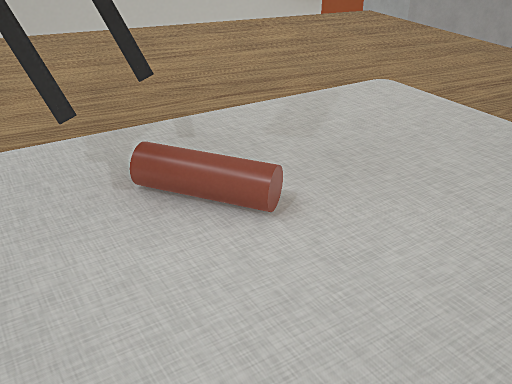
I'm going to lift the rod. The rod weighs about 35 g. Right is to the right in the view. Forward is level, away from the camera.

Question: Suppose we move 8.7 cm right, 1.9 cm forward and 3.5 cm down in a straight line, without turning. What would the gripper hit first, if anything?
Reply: The rod
